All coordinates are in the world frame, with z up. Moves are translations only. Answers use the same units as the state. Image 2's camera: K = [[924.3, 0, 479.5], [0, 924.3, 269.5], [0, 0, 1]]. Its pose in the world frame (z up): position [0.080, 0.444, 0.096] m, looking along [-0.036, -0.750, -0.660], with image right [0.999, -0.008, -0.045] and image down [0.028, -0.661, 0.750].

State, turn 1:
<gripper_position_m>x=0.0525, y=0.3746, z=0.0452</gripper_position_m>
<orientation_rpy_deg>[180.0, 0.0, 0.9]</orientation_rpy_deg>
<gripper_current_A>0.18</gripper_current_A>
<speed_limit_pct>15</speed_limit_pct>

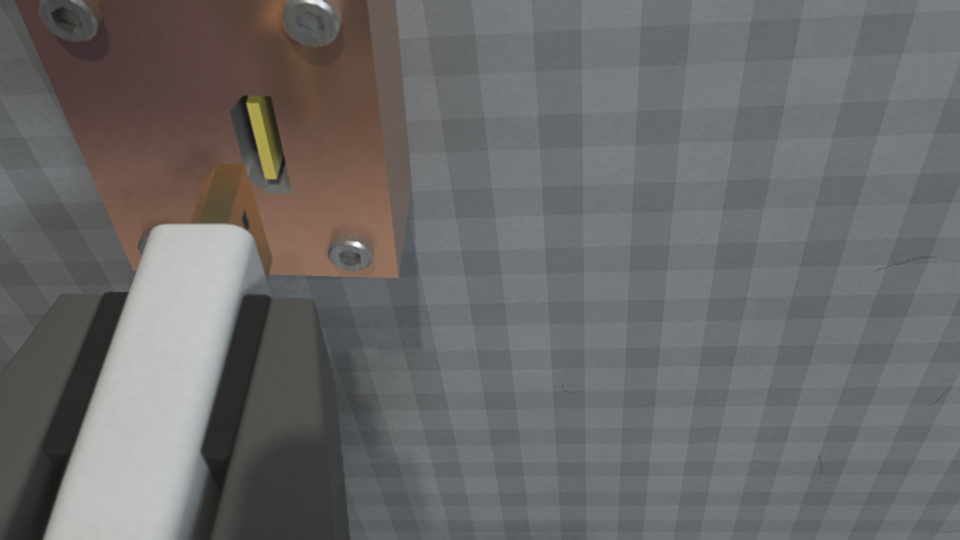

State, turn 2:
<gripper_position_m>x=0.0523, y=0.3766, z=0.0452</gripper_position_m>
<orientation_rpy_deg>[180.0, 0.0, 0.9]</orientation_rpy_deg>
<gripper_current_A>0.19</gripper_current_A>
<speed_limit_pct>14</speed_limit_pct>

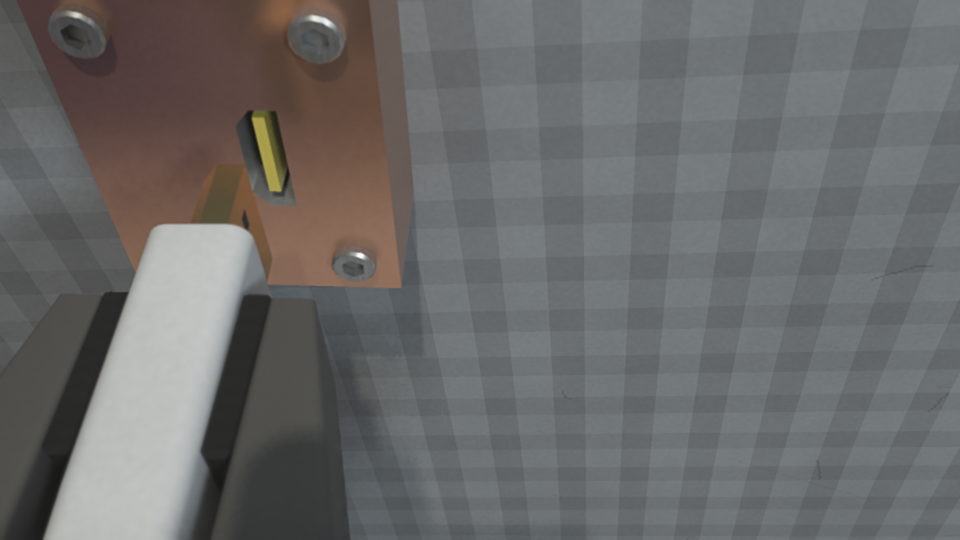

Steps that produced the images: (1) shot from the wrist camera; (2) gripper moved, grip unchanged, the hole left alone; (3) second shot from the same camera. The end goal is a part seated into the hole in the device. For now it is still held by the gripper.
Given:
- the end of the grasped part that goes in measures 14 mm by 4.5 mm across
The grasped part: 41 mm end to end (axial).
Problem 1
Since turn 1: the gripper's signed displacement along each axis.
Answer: x=-0.0002, y=0.0020, z=0.0000
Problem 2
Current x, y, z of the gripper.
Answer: x=0.0523, y=0.3766, z=0.0452
